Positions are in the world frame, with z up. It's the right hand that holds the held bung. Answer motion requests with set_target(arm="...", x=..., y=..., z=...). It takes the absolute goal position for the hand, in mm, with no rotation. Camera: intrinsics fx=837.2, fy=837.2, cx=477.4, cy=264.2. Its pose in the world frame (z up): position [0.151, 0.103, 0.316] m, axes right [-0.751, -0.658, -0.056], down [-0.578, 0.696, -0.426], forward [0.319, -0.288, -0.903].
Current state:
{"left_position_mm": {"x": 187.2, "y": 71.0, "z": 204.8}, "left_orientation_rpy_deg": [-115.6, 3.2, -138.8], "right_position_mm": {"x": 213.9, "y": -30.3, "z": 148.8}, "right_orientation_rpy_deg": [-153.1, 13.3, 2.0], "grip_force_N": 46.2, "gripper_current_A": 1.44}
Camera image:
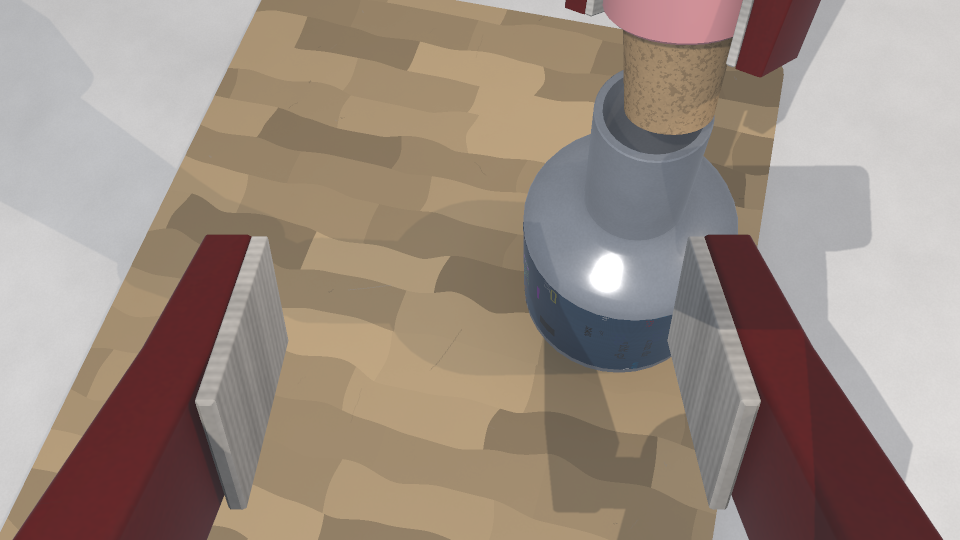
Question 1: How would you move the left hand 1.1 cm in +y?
set_target(arm="left", x=187.2, y=82.0, z=204.8)

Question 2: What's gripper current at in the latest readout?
1.44 A
